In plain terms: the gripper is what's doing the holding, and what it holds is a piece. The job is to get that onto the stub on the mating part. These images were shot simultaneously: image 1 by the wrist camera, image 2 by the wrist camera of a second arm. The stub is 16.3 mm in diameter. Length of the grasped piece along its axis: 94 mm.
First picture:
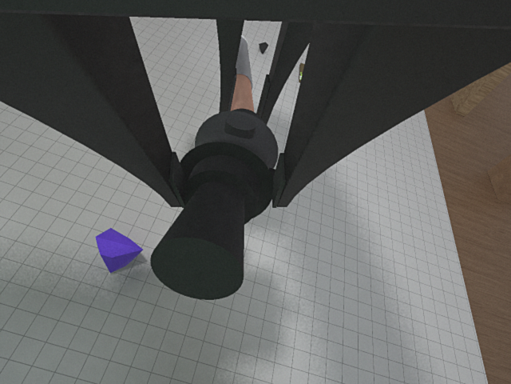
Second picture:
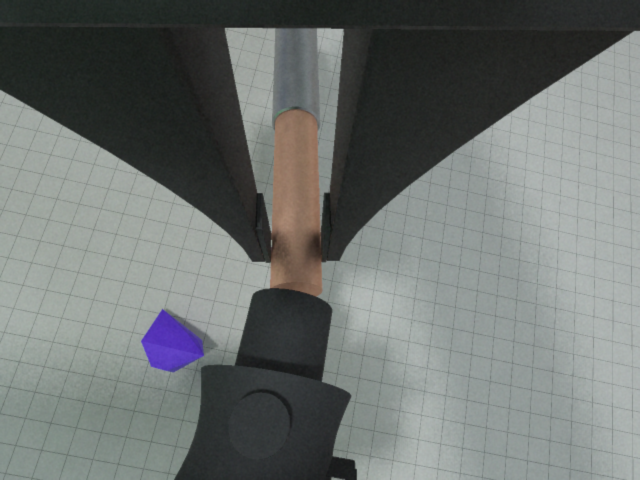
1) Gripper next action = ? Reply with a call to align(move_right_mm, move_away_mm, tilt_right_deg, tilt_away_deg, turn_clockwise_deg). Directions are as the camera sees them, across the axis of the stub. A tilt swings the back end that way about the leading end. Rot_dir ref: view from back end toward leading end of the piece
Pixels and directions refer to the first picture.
align(-0.7, 6.7, 10, 4, 0)
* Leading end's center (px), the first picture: [243, 129]
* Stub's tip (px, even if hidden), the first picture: [242, 134]
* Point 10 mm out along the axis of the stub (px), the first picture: [242, 144]
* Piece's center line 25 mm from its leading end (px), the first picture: [235, 153]
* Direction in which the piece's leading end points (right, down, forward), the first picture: [0.12, -0.60, 0.79]
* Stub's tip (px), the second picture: [296, 291]
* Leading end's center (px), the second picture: [292, 303]
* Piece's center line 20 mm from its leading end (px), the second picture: [278, 375]
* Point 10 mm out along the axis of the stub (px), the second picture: [296, 323]
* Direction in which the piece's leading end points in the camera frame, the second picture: [0.16, -0.87, 0.47]
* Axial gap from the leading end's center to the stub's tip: 6.2 mm
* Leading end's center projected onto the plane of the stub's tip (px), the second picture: [292, 283]
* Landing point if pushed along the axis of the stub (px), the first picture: [242, 123]

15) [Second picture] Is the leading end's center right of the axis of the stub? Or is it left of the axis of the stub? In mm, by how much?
1.2 mm left
